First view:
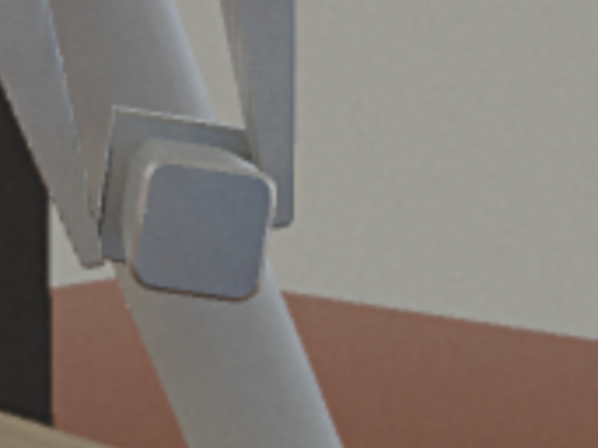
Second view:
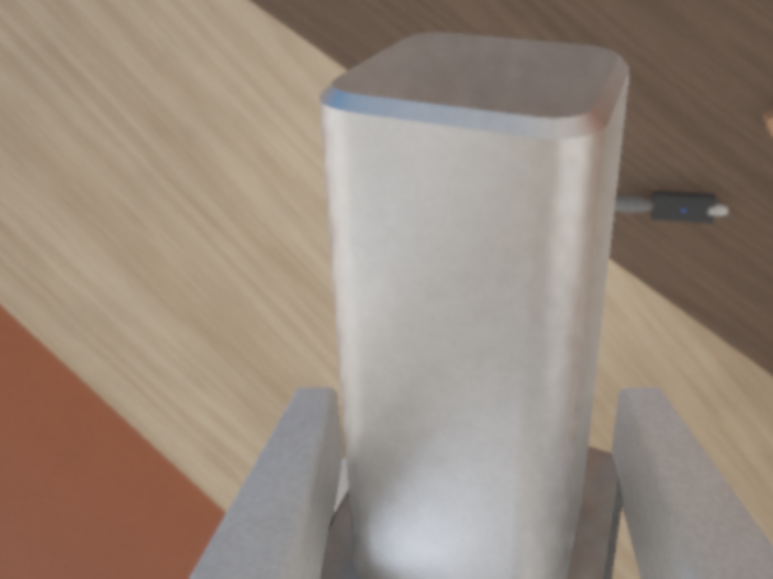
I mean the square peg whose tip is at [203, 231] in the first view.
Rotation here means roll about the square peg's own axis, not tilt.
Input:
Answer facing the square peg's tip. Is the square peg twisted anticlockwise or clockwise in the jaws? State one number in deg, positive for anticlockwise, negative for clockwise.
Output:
-20.6

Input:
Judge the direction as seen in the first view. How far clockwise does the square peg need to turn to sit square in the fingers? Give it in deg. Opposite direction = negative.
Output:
-20.6

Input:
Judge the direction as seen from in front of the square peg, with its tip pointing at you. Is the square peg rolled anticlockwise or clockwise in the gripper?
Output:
clockwise

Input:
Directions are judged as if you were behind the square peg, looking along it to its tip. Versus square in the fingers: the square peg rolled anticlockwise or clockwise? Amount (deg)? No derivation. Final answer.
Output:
20.6° anticlockwise
